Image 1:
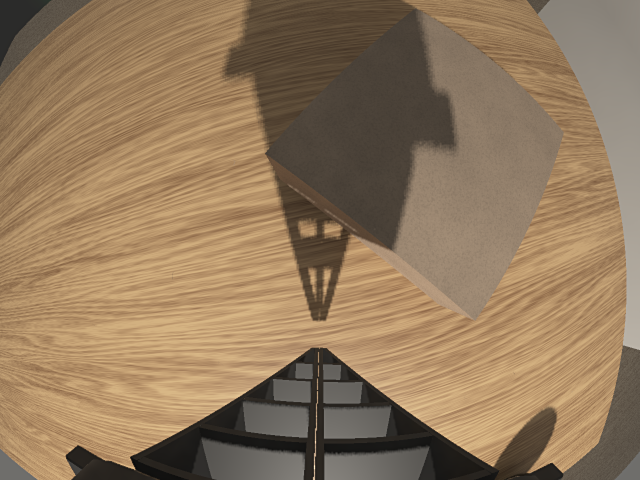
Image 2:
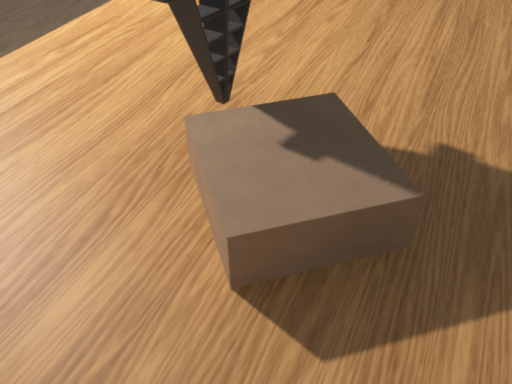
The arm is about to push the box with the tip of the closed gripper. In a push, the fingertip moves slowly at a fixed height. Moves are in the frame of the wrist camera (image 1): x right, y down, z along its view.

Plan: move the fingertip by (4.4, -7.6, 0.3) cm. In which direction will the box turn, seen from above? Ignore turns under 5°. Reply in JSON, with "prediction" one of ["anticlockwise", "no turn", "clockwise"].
{"prediction": "no turn"}
